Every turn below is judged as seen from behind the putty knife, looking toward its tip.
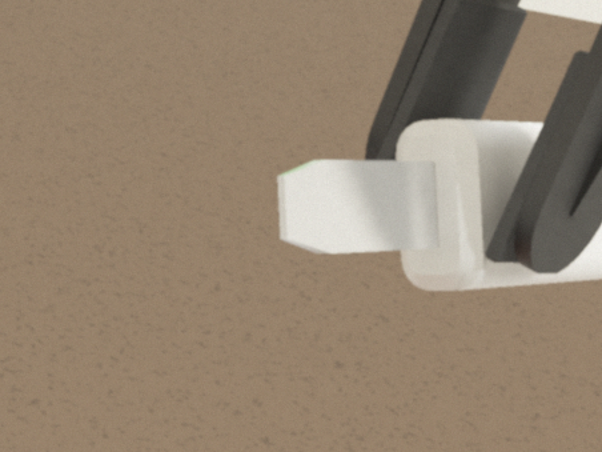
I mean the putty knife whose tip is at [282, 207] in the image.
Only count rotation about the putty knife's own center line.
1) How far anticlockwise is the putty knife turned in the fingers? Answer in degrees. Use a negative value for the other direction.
-28
